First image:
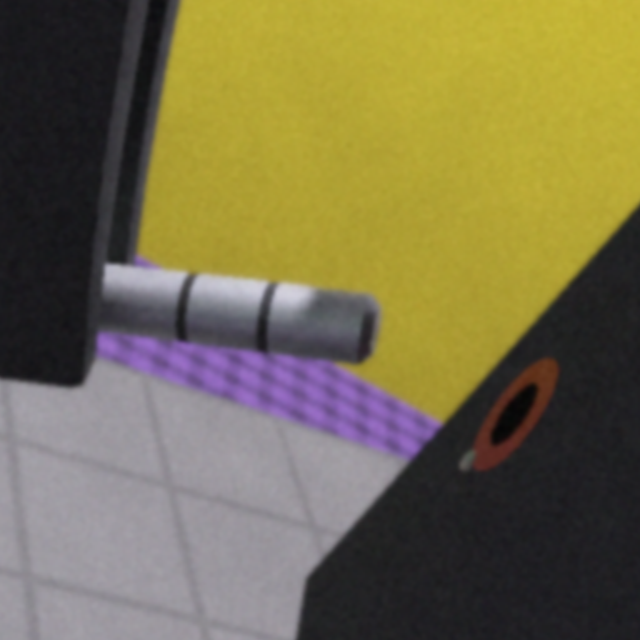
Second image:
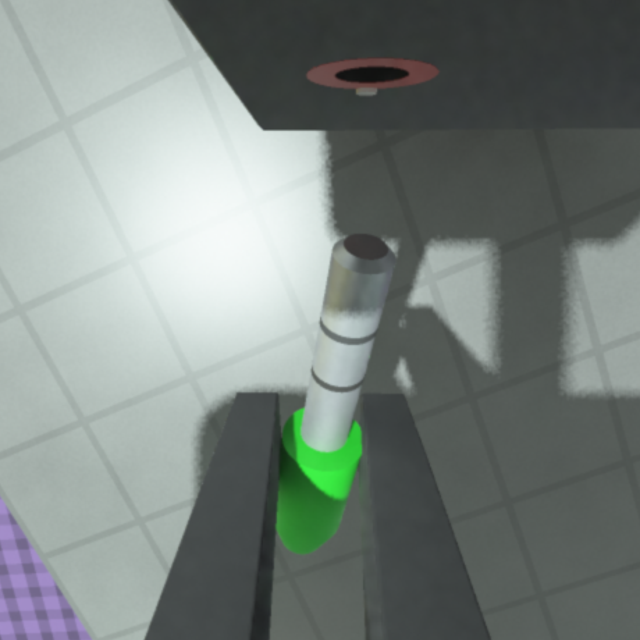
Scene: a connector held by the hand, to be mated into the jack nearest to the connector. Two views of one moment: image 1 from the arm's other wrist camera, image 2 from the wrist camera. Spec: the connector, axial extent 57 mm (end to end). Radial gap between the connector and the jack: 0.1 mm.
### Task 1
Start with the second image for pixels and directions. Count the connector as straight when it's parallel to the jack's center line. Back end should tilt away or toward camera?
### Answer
toward
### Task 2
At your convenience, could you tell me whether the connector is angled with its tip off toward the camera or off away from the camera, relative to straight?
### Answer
Toward
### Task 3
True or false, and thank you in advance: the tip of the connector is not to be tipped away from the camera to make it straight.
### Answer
False
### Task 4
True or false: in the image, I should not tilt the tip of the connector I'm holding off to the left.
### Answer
False
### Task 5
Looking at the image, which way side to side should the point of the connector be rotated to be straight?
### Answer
Left
